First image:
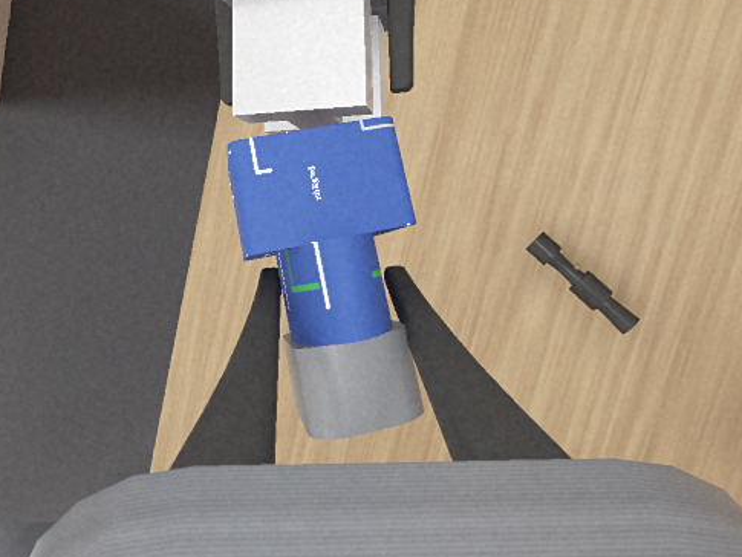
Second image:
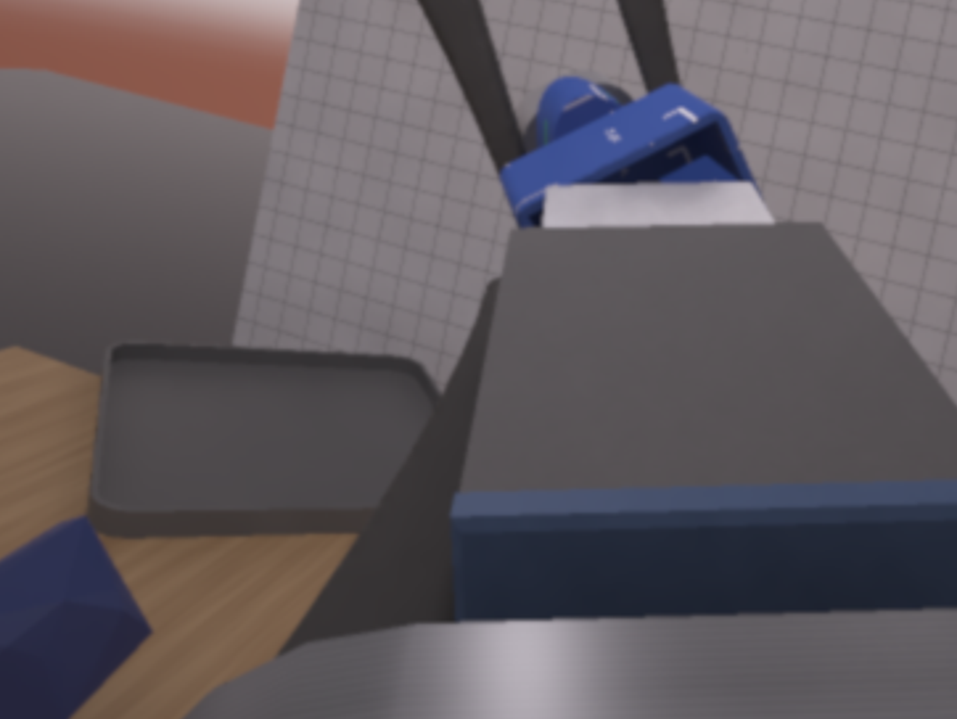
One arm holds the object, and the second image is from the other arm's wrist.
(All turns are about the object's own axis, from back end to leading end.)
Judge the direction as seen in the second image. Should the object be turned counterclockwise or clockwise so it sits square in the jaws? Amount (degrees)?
clockwise, 6°
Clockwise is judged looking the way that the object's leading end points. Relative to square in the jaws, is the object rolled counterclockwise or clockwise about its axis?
clockwise
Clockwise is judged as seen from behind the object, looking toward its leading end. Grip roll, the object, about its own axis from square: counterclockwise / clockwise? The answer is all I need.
clockwise
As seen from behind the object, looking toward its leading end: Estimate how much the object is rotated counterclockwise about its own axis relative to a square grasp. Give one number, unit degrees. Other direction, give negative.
-6
